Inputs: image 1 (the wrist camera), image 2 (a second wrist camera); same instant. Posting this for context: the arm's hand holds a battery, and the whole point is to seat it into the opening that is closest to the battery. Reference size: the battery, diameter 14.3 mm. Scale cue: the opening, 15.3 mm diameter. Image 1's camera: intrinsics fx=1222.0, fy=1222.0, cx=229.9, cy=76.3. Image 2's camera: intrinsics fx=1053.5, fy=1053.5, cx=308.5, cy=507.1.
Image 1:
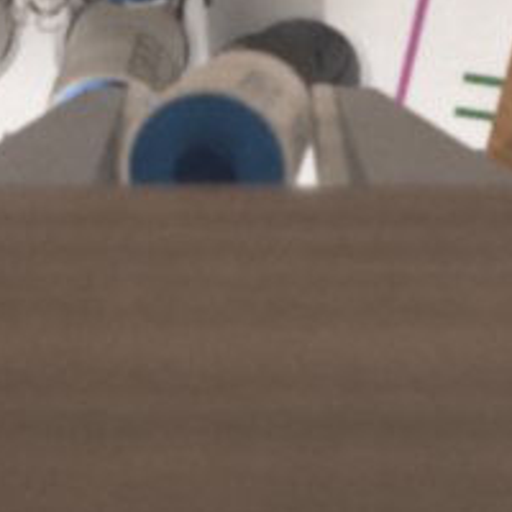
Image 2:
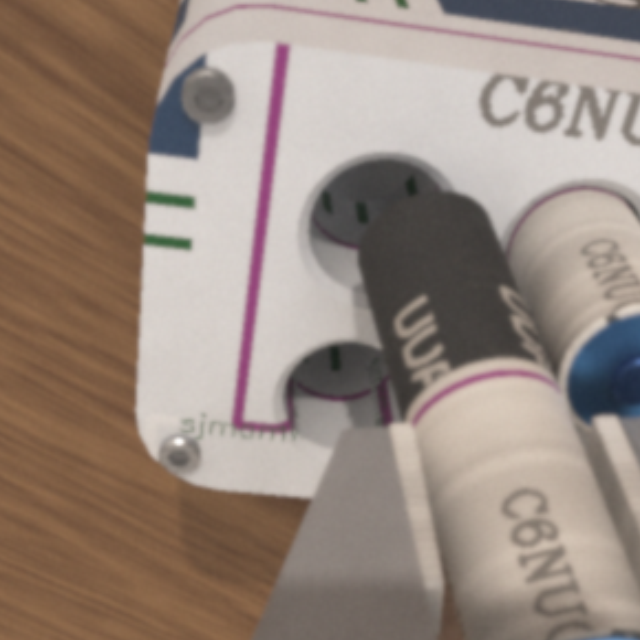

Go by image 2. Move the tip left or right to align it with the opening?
left

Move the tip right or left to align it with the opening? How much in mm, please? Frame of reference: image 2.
left, 4 mm

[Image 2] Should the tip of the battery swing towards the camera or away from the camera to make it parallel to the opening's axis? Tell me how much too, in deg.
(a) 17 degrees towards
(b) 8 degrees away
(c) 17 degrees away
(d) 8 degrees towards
c

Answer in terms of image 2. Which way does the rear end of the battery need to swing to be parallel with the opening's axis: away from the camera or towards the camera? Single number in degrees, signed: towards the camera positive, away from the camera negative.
17
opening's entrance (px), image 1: (300, 80)
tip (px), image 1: (266, 90)
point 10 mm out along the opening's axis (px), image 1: (304, 113)
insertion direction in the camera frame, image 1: [0.00, -0.38, 0.92]
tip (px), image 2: (424, 245)
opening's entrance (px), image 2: (381, 234)
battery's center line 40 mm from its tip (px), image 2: (535, 570)
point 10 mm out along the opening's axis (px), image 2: (390, 278)
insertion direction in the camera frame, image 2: [-0.03, -0.63, 0.77]
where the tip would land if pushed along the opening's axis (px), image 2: (420, 232)
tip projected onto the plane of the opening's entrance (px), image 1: (265, 80)
